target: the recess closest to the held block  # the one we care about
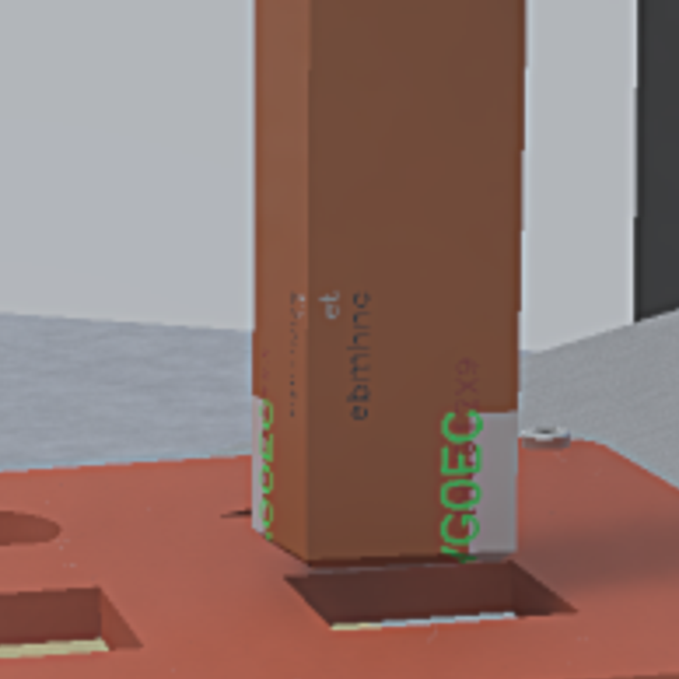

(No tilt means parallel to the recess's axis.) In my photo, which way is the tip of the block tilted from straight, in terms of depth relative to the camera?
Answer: Toward the camera

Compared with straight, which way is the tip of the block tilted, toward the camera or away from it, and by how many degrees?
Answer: Toward the camera, 3°

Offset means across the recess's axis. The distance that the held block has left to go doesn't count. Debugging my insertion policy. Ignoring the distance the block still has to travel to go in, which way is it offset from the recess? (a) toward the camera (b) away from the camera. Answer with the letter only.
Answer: b

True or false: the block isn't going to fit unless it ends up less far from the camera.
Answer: True

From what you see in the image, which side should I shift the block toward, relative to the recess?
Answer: The right

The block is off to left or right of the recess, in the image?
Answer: Left
